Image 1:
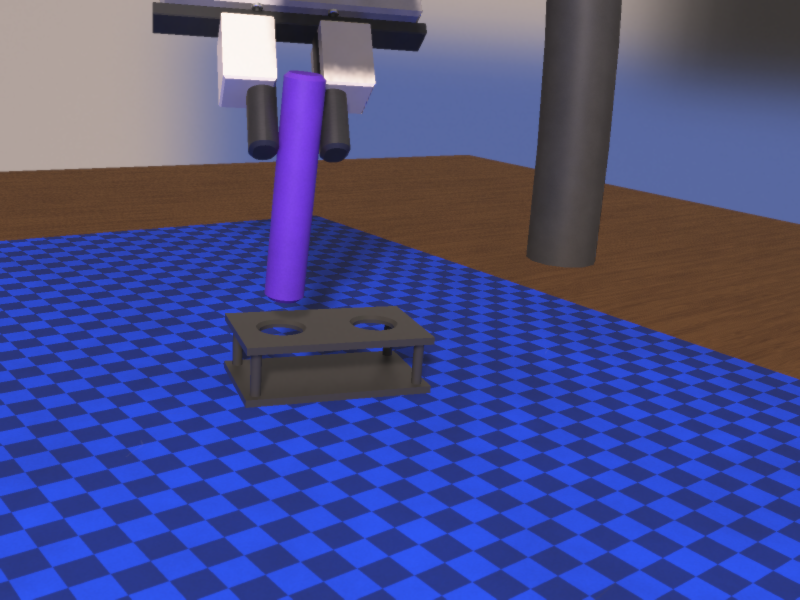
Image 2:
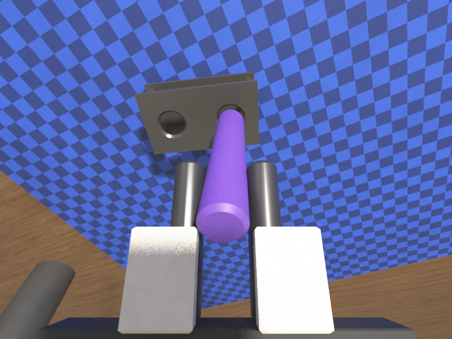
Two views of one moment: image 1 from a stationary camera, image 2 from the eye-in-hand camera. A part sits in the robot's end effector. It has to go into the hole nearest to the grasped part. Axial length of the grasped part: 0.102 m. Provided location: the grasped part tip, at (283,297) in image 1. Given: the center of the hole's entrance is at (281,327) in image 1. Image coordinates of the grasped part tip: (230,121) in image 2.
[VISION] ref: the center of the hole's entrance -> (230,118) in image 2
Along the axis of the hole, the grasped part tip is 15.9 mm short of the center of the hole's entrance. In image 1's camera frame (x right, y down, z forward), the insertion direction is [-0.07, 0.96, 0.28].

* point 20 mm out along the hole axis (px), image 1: (282,286)
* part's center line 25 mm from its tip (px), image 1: (288,246)
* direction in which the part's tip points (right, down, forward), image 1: [-0.13, 0.93, 0.33]
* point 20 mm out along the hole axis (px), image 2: (230,130)
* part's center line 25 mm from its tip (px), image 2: (229,135)
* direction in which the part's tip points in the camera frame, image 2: [0.05, -0.52, 0.85]
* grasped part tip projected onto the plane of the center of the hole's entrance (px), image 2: (230,112)
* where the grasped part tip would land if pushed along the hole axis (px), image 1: (282,330)
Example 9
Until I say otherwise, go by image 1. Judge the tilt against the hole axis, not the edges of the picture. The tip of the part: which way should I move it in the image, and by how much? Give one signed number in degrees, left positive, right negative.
-3°
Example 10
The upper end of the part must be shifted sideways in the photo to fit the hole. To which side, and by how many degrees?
Left, 3°
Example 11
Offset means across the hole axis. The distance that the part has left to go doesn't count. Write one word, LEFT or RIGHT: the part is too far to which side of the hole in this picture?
RIGHT
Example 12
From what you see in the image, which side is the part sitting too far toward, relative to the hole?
The right
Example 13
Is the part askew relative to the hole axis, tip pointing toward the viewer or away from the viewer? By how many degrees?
4° away
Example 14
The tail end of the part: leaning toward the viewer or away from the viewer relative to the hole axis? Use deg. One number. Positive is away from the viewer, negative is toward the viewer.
-4
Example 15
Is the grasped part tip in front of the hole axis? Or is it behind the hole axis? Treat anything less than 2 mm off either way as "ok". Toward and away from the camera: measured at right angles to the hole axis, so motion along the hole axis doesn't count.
in front
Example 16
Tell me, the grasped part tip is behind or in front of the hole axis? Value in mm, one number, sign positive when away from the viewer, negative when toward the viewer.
-4.7
